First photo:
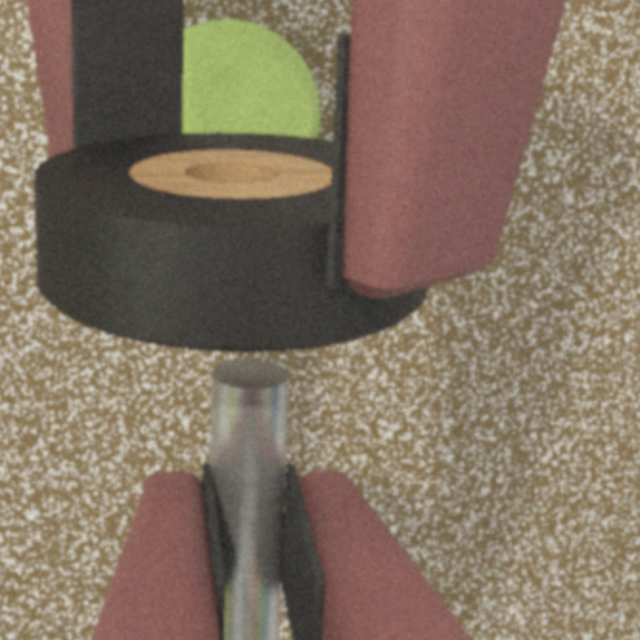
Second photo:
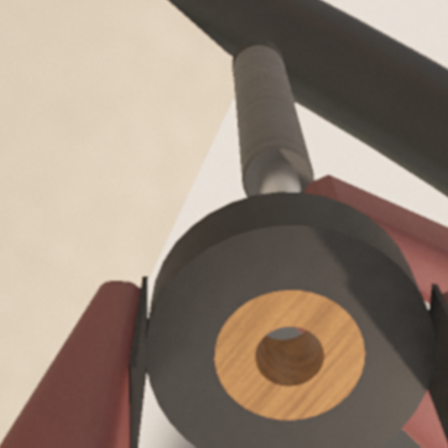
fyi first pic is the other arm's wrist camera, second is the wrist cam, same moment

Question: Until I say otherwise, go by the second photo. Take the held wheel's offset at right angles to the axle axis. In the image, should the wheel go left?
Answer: No
